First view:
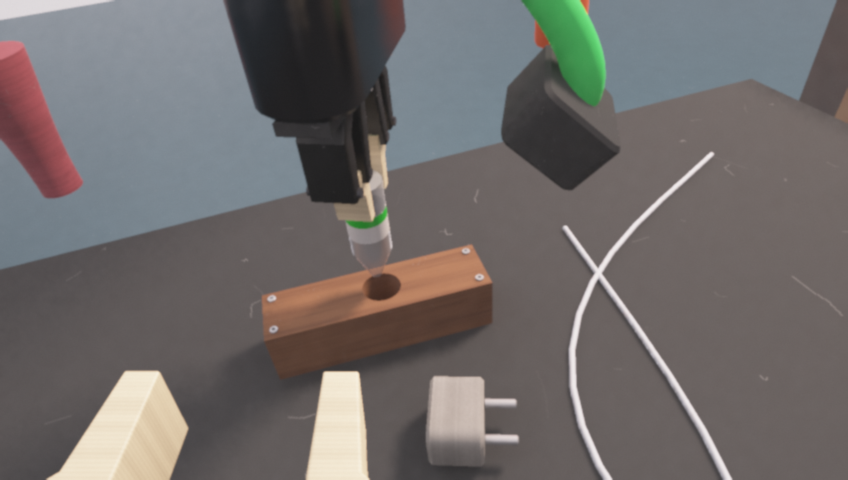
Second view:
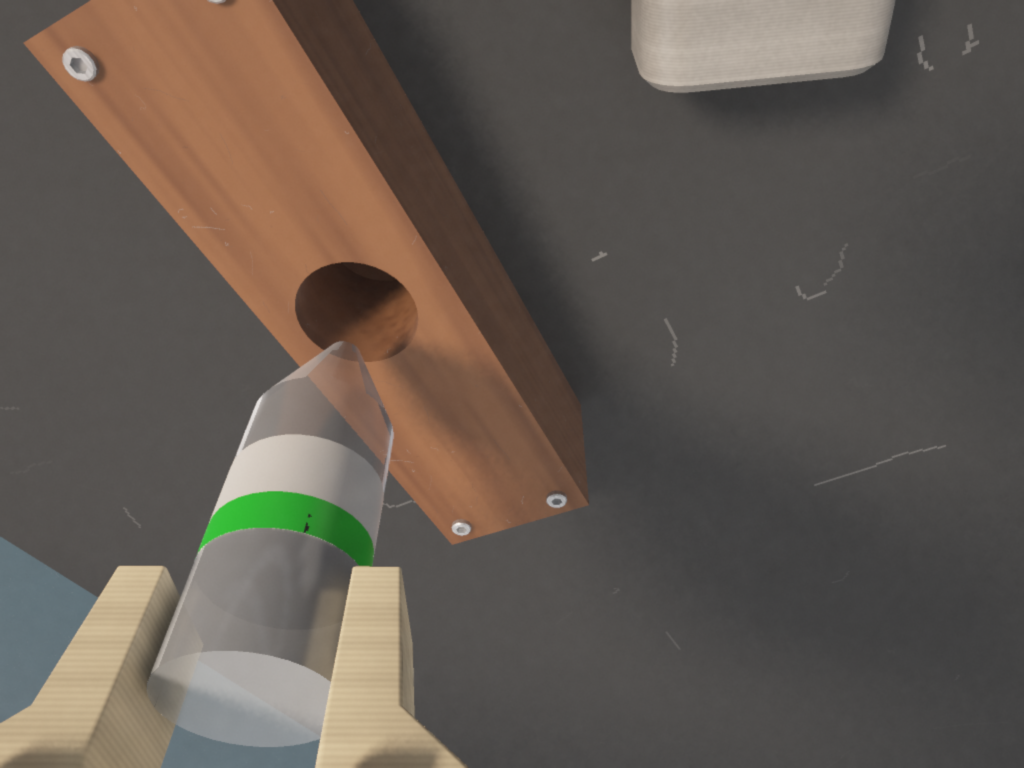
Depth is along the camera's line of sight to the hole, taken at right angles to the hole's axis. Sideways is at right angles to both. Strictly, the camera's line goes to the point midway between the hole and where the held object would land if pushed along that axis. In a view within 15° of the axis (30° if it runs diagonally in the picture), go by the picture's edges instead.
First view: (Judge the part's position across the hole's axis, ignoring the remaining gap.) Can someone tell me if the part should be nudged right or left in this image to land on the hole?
It should be nudged right.
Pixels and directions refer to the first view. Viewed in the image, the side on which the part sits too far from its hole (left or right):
Left
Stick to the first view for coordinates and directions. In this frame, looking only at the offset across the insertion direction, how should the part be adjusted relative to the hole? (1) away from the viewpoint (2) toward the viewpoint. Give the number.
2
